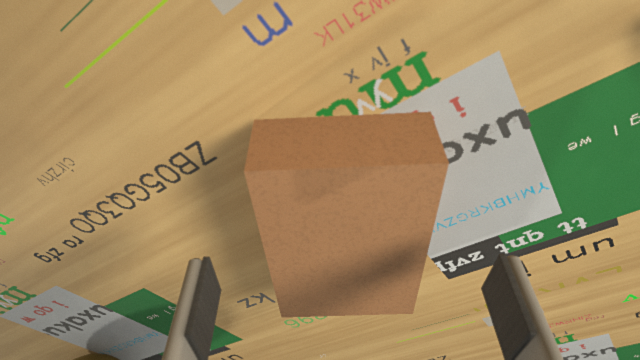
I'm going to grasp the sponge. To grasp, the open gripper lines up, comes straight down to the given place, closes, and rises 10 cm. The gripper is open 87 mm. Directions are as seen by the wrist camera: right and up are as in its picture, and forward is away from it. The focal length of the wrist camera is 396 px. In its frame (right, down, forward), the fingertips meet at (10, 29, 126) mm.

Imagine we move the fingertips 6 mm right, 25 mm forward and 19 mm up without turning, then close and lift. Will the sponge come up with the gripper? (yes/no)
yes

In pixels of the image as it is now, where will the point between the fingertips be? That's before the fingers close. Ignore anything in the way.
(362, 208)

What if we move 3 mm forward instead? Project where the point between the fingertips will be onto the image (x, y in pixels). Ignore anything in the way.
(351, 270)

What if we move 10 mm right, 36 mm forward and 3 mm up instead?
(370, 243)

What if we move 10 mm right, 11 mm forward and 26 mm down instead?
(379, 338)

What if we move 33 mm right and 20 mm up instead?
(454, 210)

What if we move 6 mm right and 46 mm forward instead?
(357, 247)

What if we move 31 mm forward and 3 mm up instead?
(346, 247)
